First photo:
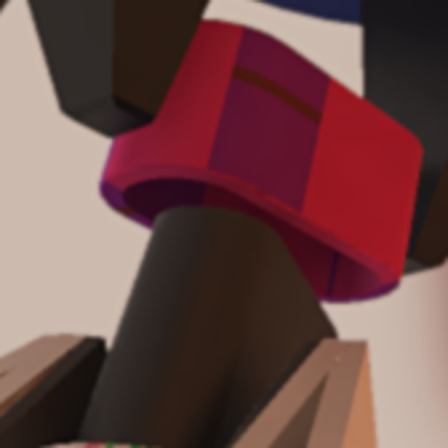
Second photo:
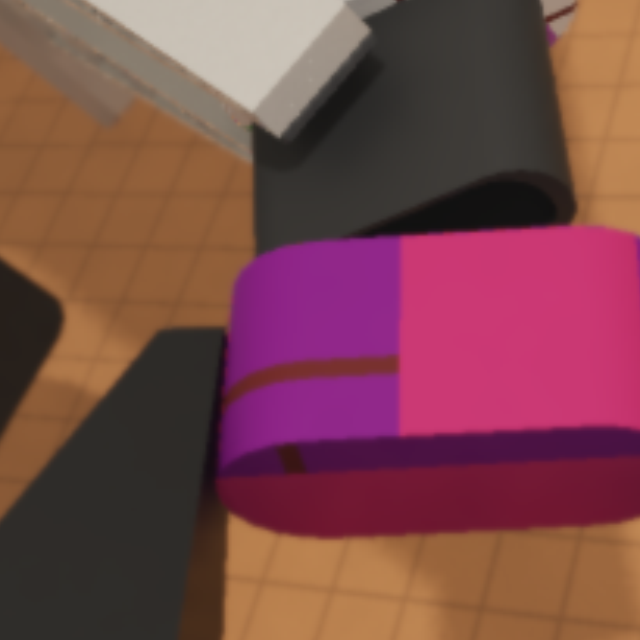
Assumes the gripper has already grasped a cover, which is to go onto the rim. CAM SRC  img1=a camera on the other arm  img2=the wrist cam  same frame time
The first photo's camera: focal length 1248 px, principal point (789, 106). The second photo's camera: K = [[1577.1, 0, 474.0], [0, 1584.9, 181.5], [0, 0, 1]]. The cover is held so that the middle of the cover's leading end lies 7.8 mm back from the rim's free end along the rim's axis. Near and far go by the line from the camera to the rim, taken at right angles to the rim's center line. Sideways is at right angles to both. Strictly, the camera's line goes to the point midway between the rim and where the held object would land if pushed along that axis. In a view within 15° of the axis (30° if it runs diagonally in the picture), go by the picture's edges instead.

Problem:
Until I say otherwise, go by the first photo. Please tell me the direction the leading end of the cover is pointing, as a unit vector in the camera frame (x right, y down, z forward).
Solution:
[0.01, 0.86, -0.52]

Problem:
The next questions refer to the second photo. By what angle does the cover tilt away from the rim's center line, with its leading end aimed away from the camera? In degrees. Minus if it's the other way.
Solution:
-1

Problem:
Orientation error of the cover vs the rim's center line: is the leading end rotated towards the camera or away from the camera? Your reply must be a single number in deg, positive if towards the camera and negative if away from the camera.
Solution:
1

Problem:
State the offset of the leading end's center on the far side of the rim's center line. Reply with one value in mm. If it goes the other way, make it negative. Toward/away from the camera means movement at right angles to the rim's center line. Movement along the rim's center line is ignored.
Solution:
-5

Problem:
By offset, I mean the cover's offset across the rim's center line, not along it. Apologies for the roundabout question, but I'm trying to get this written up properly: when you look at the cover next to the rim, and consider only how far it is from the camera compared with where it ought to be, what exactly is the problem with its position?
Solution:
It's too close to the camera

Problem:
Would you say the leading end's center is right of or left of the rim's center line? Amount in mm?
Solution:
right, 3 mm

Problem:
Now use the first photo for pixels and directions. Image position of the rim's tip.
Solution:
(253, 284)

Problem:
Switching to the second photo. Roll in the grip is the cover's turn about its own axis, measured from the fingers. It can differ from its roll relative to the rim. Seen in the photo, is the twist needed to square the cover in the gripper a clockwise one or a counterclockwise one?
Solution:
It's a clockwise twist.

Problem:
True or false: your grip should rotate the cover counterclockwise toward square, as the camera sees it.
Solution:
False

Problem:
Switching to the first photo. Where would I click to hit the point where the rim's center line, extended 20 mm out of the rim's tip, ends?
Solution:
(299, 128)

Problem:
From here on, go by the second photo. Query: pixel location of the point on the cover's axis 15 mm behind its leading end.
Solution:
(455, 450)

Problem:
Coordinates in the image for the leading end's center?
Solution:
(453, 290)

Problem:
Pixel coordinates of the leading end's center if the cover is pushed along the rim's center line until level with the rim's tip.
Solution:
(445, 216)

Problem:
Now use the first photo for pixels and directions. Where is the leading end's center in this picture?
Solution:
(260, 243)

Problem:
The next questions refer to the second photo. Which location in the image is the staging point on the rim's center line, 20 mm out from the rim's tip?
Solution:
(431, 450)

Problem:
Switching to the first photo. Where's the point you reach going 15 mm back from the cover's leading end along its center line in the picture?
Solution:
(287, 127)

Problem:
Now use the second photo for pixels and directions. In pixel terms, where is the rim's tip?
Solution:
(413, 252)

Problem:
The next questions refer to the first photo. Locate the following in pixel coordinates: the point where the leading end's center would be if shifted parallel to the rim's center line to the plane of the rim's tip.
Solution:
(241, 305)

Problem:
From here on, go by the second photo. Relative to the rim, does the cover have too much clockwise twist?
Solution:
Yes.

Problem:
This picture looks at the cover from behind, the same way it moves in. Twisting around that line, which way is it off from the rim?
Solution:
Clockwise.

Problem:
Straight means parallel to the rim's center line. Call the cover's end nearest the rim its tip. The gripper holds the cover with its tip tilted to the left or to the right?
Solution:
The tip is tilted to the right.
